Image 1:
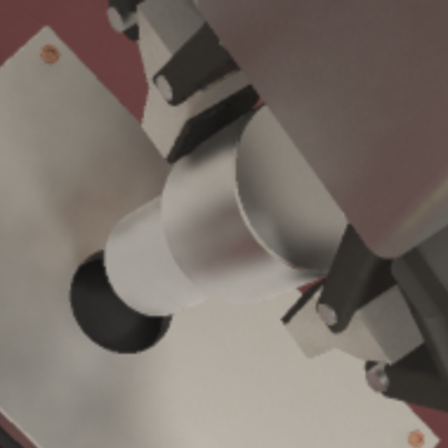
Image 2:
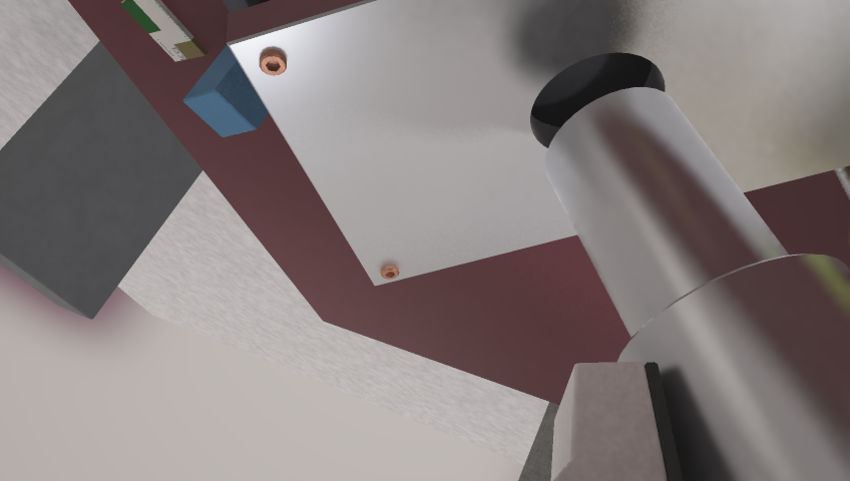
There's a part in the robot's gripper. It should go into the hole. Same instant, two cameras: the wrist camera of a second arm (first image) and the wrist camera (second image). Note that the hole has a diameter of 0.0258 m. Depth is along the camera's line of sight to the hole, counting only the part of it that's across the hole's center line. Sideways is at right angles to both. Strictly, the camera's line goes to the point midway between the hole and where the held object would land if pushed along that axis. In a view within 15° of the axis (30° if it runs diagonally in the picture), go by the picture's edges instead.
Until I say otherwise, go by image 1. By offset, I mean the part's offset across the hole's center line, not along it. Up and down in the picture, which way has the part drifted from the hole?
Up

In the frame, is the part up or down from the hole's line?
It's up from the line in the frame.

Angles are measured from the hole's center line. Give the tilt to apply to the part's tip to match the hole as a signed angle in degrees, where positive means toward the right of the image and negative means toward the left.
+6°

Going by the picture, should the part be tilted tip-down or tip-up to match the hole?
tip-down

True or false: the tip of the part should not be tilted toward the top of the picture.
True

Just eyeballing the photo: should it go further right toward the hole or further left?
It should go further left.

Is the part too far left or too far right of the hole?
right
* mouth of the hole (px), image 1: [122, 300]
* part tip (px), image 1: [153, 263]
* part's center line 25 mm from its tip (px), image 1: [203, 237]
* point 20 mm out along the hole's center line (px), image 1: [149, 275]
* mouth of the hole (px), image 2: [597, 107]
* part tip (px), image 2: [611, 144]
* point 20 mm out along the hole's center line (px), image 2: [628, 186]
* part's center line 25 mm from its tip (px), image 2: [681, 255]
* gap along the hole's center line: 14.4 mm
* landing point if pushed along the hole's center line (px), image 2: [589, 88]
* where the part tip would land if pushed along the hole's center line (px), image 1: [133, 282]
